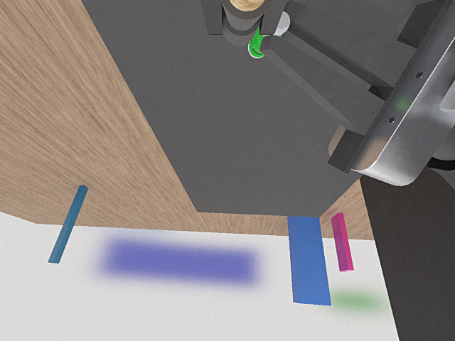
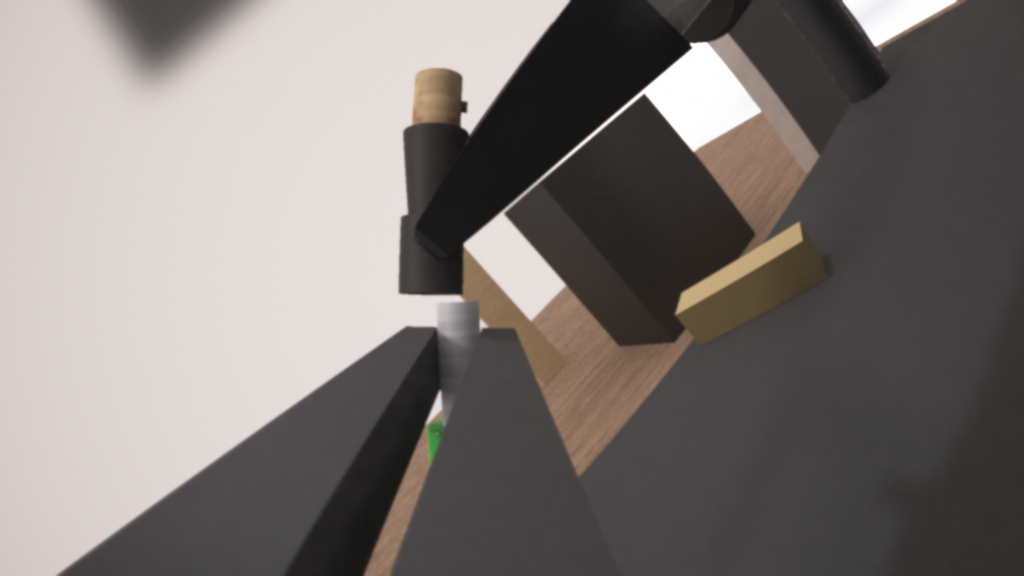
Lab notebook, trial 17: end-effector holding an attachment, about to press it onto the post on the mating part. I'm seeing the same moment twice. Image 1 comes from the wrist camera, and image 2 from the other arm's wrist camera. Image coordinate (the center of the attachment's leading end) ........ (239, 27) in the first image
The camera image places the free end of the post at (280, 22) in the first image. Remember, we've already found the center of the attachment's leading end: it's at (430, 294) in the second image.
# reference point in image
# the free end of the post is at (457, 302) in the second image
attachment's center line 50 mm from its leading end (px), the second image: (436, 126)
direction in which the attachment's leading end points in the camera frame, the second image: [-0.01, 1.00, -0.07]
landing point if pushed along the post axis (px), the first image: (239, 28)

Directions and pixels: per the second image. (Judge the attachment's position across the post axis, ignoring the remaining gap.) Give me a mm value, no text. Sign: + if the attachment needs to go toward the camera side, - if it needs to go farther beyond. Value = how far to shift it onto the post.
21.7

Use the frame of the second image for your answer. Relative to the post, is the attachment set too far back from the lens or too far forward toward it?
Too far back from the lens, 21.7 mm.

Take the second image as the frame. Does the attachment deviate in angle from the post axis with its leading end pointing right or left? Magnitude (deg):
left, 4 deg

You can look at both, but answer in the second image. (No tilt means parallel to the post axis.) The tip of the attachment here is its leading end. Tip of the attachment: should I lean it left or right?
Right.
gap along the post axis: 2.8 mm
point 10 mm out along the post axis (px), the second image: (455, 261)
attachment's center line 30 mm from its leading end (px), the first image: (243, 5)

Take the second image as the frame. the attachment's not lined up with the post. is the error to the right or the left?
to the left

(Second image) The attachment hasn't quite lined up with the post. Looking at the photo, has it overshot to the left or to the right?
It has overshot to the left.

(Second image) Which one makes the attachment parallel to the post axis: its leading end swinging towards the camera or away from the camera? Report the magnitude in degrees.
0 deg

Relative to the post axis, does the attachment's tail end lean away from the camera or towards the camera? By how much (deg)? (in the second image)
0 deg
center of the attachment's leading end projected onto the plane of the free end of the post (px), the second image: (431, 304)

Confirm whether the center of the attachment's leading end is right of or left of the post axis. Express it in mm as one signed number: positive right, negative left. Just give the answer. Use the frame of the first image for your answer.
-22.6
